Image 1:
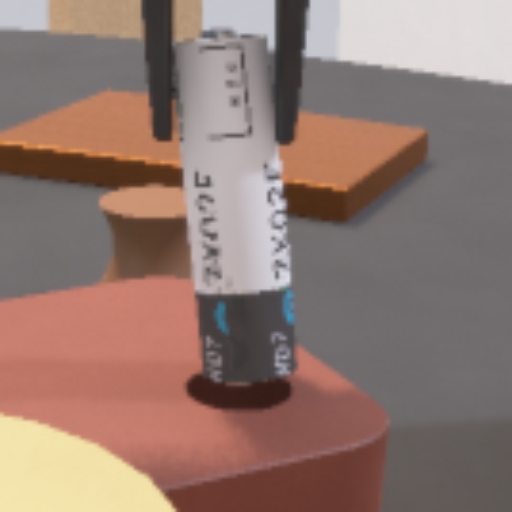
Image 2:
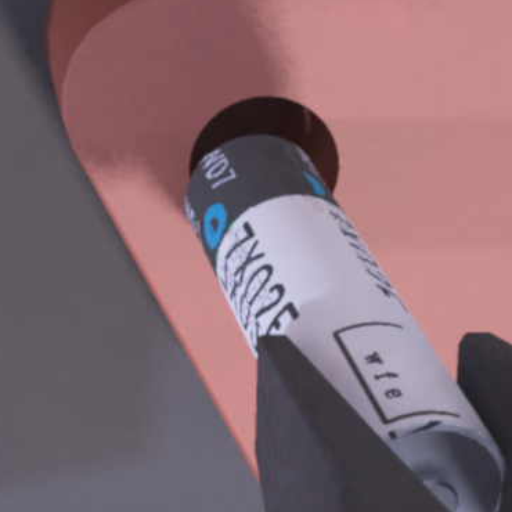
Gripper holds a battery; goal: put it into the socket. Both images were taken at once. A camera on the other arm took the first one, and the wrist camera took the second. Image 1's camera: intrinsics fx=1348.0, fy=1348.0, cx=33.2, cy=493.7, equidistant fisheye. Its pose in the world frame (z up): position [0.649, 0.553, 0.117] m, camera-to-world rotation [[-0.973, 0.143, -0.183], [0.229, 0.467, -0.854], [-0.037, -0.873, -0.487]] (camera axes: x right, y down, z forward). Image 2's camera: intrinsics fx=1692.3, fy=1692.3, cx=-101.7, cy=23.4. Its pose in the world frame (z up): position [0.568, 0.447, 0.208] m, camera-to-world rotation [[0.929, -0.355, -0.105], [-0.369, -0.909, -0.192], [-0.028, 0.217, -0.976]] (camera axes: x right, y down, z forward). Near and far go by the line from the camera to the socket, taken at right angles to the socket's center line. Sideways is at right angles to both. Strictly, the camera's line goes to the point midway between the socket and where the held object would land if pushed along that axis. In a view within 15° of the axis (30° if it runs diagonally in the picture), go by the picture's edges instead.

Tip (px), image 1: (250, 372)
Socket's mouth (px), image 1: (238, 388)
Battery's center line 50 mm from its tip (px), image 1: (217, 38)
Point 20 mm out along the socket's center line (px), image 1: (242, 261)
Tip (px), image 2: (250, 192)
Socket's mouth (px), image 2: (264, 168)
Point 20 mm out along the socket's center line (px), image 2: (302, 230)
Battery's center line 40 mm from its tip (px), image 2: (379, 420)
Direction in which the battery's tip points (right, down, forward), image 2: [-0.09, -0.40, 0.91]
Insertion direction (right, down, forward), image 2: [0.03, -0.22, 0.98]
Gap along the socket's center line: 1.6 mm
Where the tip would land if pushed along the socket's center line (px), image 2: (247, 188)
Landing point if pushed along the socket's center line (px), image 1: (250, 382)
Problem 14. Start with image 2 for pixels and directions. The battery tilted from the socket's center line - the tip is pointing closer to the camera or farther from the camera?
Closer
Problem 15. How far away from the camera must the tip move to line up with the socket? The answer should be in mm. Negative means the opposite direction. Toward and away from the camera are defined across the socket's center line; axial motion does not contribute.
-1.1
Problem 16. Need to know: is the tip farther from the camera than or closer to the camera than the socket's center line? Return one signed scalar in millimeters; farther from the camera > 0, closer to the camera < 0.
1.1
